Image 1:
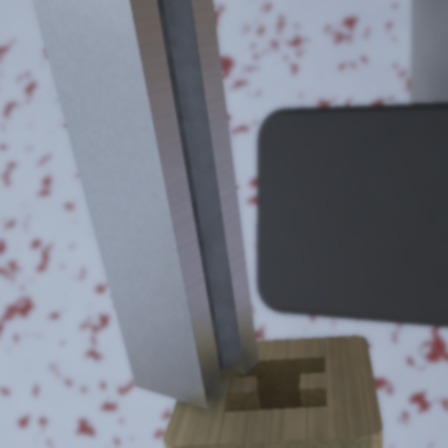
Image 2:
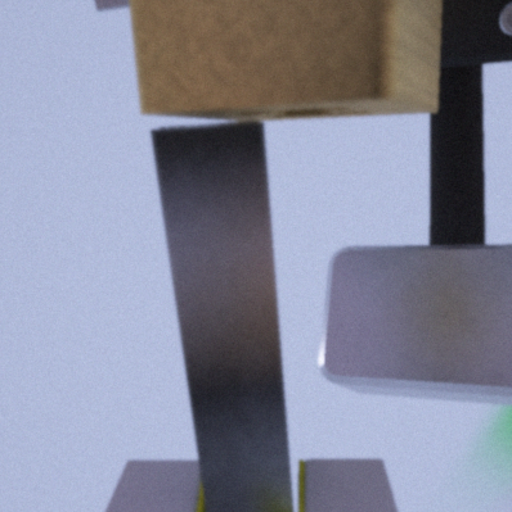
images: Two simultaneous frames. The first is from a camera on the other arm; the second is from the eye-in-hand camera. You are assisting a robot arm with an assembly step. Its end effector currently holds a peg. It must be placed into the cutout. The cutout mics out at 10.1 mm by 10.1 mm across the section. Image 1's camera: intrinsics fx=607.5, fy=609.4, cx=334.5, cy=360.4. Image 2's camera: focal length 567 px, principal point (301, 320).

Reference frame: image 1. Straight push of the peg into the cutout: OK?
No. Tilt the peg's rear end 4° to the far side, pivoting on its tip. Turn it 29° counterclockwise, as seen from its rear end. Move the peg 8.0 mm right and 3.1 mm to the near side. Then slide it straight in.

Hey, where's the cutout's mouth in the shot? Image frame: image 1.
(277, 382)

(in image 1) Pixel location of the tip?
(198, 373)

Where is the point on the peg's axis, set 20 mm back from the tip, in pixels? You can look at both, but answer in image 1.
(162, 186)

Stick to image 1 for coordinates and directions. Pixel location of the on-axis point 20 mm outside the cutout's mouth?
(257, 188)

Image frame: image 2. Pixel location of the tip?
(208, 124)

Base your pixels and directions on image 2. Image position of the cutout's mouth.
(302, 113)

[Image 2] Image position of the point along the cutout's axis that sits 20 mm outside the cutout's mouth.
(308, 332)

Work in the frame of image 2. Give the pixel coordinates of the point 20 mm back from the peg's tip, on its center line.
(231, 330)

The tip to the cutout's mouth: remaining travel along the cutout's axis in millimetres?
0.6 mm

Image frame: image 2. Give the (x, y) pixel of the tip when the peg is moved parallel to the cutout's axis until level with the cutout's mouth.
(208, 117)

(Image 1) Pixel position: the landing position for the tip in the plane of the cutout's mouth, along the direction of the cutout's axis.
(199, 378)

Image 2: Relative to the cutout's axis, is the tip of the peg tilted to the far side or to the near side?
Near side

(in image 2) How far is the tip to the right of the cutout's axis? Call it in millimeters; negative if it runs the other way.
-8.3

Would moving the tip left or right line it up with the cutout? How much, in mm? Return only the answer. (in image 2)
8.3 mm right
